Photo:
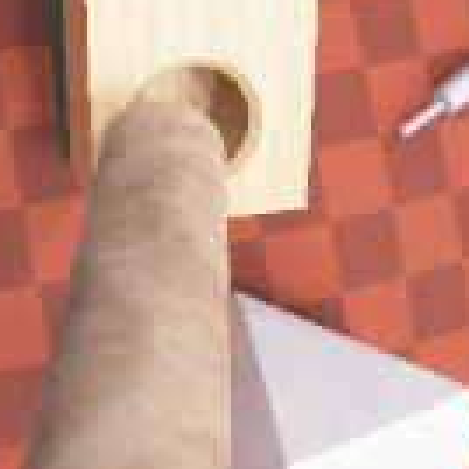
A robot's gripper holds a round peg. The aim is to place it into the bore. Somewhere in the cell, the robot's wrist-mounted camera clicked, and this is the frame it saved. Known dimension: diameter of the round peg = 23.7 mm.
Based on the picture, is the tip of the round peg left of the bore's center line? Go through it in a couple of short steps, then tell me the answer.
Leading end at x=162, y=155, bore at x=194, y=127
Gap along the axis ≈ 3.6 mm
Pushed straight in, it lands at x=158, y=148
Its miss has a component of 35.4 px left
Scale that way ≈ 5.01 px/mm
Offset = 35.4 / 5.01 = 7.1 mm
Final answer: Yes
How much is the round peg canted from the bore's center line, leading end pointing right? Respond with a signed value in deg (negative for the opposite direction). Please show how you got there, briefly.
Leading end at x=162, y=155
50 mm back along its center line: x=144, y=329
If it were straight, that would be at x=246, y=292
The difference has a component of 96.5 px left
At about 7.08 px/mm, that's 96.5 / 7.08 = 13.6 mm
Its back end leans asin(13.6 / 50) = 16° that way, so its leading end points right
Final answer: 16
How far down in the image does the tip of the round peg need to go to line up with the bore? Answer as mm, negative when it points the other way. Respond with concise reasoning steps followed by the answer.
Leading end at x=162, y=155, bore at x=194, y=127
Gap along the axis ≈ 3.6 mm
Pushed straight in, it lands at x=158, y=148
Its miss has a component of 19.2 px down in the image
Scale that way ≈ 4.83 px/mm
Offset = 19.2 / 4.83 = 4.0 mm
Final answer: -4.0
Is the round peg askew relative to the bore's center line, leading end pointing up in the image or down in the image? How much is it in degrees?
Up, 7°
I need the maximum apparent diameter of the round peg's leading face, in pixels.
124 px
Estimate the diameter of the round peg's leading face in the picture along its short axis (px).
108 px
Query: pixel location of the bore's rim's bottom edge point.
x=192, y=183
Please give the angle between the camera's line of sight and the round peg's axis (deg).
29°
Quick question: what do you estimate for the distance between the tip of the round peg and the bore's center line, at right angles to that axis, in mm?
8.1 mm
